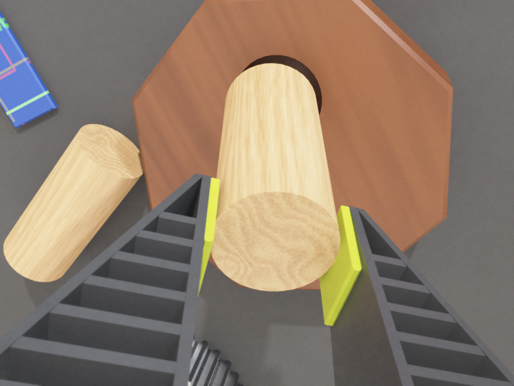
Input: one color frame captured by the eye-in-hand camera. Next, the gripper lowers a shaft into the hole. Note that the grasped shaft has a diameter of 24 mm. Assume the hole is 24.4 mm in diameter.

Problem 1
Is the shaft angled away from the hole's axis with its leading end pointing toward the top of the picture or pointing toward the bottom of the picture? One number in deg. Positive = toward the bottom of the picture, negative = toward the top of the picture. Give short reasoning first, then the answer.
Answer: Leading end at (270, 106)
50 mm back along its center line: (274, 227)
If it were straight, that would be at (220, 180)
The difference has a component of 46.7 px toward the bottom of the picture
At about 4.83 px/mm, that's 46.7 / 4.83 = 9.7 mm
Its rear end leans asin(9.7 / 50) = 11° that way, so its leading end points toward the top of the picture
=> -11

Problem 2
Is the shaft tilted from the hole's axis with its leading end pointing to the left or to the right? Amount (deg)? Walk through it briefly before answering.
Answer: Leading end at (270, 106)
50 mm back along its center line: (274, 227)
If it were straight, that would be at (220, 180)
The difference has a component of 51.1 px to the right
At about 5.24 px/mm, that's 51.1 / 5.24 = 9.8 mm
Its rear end leans asin(9.8 / 50) = 11° that way, so its leading end points to the left
=> left, 11°

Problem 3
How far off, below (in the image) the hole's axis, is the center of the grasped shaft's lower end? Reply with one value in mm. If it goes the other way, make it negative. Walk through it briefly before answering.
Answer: Leading end at (270, 106), hole at (277, 100)
Gap along the axis ≈ 7.0 mm
Pushed straight in, it lands at (275, 99)
Its miss has a component of 0.4 px toward the top of the picture
Scale that way ≈ 3.58 px/mm
Offset = 0.4 / 3.58 = 0.1 mm
=> -0.1

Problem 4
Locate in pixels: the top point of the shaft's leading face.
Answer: (271, 63)

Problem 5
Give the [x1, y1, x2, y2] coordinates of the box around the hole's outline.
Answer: [234, 54, 321, 142]

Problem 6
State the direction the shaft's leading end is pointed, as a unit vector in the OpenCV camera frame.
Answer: [0.01, -0.58, 0.81]

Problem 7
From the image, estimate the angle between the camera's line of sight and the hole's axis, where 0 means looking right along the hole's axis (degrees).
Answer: 18°

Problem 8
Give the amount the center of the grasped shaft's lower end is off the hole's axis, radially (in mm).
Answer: 0.5 mm
